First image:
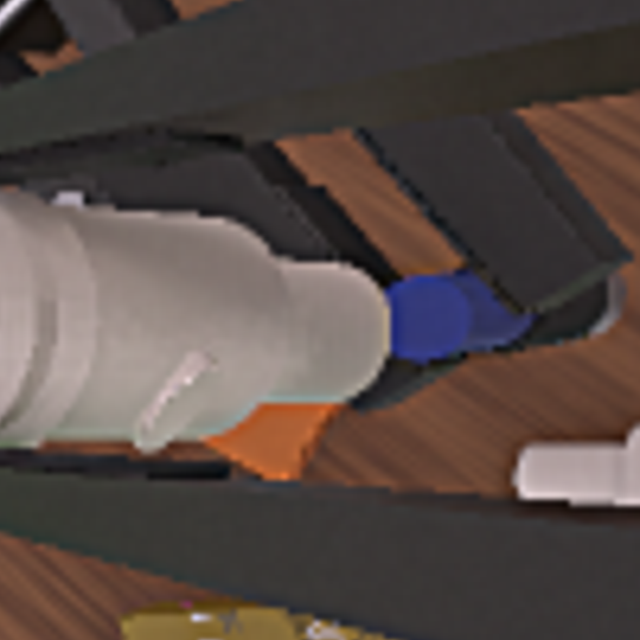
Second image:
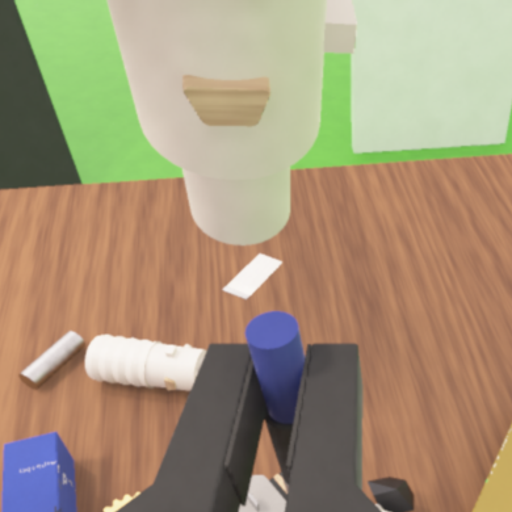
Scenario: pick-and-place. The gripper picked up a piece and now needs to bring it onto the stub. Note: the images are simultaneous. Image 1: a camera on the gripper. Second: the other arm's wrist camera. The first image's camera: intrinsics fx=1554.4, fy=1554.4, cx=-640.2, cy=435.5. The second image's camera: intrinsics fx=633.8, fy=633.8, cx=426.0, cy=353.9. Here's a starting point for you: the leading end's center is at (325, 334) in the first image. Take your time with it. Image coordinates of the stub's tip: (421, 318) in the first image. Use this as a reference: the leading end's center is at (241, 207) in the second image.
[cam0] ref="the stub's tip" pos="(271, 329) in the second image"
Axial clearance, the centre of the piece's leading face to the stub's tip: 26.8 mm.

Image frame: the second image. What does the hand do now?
Swing the piece's back end 5° left and 18° away from the camera, pivoting on its leading end. Then guide it straight on.

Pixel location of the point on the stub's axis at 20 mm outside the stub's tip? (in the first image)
(352, 328)

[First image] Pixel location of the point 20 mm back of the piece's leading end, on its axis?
(180, 327)

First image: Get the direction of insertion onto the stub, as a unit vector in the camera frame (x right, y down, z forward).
[0.78, -0.10, 0.61]

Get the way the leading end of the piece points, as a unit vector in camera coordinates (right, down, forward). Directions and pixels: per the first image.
[0.94, 0.01, 0.35]

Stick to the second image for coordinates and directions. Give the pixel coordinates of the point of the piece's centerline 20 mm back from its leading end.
(231, 103)

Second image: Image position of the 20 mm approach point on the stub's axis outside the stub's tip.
(249, 242)

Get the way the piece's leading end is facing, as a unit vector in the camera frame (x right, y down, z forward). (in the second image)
[-0.19, 0.44, 0.88]

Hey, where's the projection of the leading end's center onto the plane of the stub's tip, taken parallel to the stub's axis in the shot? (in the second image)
(272, 329)

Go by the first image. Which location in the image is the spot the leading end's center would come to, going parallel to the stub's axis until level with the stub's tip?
(420, 319)
